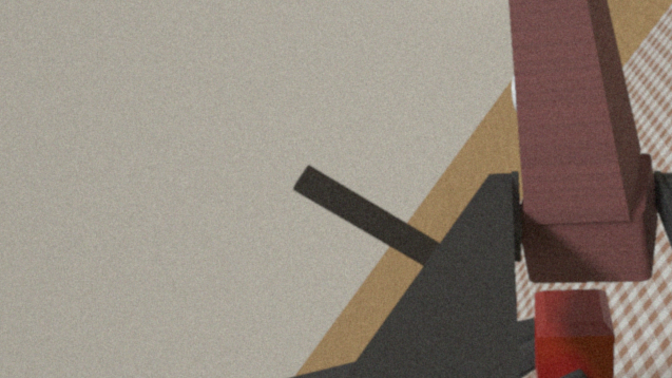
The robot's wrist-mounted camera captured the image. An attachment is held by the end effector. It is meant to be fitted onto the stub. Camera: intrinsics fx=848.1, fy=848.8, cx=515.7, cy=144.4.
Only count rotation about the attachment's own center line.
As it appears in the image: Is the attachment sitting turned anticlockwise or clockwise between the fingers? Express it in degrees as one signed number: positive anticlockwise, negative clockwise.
-13
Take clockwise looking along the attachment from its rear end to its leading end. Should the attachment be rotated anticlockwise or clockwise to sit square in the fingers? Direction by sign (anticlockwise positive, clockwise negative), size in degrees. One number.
13
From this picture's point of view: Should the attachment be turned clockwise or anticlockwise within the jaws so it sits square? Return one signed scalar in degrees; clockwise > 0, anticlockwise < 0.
-13
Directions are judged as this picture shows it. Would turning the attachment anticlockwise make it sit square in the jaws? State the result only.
yes
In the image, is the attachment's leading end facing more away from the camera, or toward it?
away
